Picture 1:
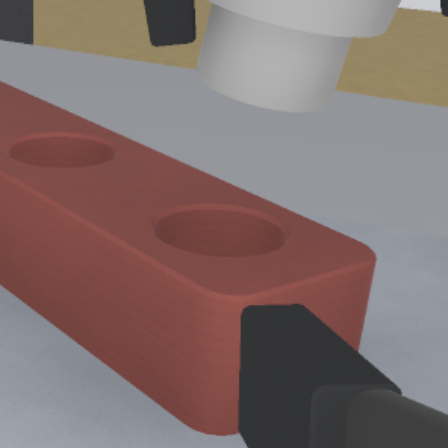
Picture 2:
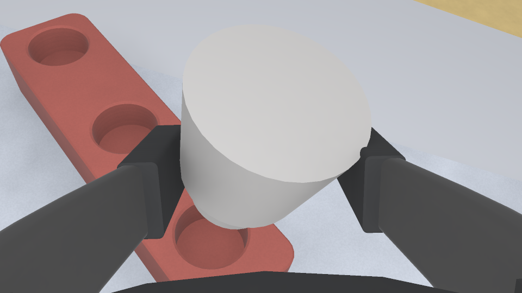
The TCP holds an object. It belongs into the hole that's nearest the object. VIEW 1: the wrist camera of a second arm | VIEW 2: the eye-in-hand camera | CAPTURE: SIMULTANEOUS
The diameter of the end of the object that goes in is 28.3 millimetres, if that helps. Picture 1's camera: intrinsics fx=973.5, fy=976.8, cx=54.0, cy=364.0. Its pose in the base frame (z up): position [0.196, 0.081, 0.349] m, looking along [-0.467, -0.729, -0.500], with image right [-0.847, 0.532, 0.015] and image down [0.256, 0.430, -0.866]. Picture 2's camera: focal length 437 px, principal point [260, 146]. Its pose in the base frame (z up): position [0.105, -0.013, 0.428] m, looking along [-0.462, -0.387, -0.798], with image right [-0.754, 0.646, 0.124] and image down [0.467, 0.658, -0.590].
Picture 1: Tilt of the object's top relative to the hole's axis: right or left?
right
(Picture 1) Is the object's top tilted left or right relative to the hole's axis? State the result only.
right
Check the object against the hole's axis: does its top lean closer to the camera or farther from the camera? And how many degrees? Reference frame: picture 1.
2° closer
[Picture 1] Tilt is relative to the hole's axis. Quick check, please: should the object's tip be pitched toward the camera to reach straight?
Yes
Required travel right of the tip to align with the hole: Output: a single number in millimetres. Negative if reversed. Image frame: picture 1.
-5.5
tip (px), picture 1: [261, 87]
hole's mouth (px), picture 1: [219, 228]
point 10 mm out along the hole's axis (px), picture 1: [224, 185]
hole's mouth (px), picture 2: [211, 231]
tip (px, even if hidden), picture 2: [231, 191]
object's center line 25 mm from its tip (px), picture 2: [250, 154]
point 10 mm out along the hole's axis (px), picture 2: [212, 220]
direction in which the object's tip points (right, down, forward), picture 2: [-0.29, 0.53, 0.80]
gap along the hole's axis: 31.4 mm
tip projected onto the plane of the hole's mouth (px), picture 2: [225, 231]
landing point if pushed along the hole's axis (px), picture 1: [244, 229]
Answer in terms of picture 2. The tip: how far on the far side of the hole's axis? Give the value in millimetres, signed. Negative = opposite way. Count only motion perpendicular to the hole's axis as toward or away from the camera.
0.5
